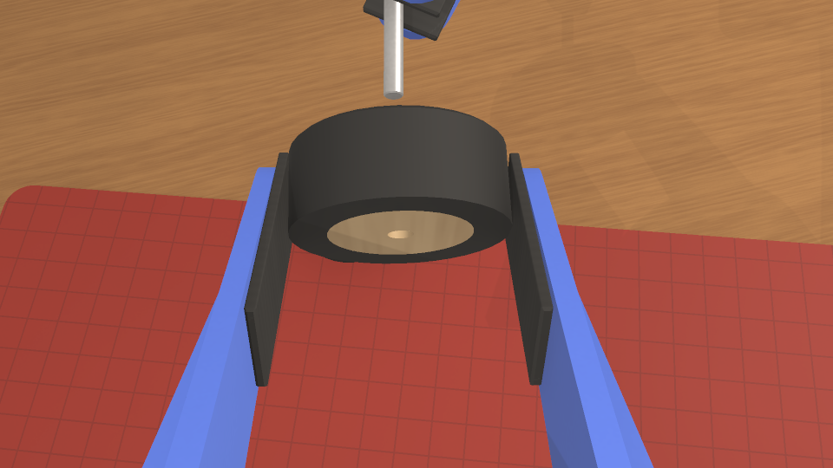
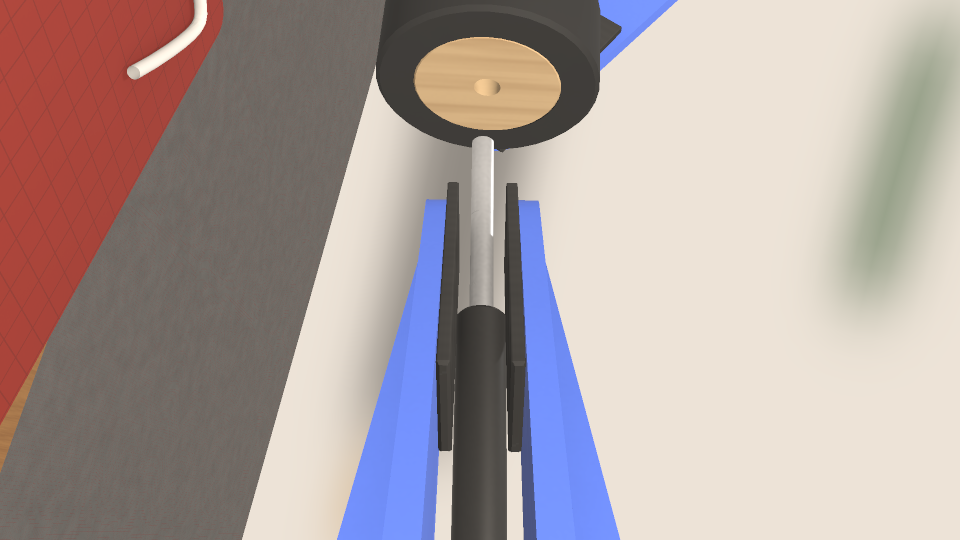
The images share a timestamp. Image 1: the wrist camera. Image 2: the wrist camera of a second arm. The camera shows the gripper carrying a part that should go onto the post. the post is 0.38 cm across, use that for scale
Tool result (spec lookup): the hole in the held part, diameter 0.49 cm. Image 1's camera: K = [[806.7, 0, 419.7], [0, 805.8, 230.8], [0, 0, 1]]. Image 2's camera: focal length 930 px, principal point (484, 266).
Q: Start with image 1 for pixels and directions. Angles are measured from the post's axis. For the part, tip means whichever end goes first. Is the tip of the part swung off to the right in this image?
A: No.

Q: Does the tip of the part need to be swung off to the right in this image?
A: Yes.

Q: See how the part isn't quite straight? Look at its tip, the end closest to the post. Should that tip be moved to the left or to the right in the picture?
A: Right

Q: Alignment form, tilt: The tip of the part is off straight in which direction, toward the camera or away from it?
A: The tip is off straight by 3° away from the camera.

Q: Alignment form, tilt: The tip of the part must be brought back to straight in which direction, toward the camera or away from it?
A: The tip must be brought back 3° toward the camera.

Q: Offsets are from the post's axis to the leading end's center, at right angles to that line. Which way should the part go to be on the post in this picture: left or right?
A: left

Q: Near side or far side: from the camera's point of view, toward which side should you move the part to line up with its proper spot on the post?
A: Far side

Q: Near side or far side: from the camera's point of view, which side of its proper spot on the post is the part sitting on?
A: Near side
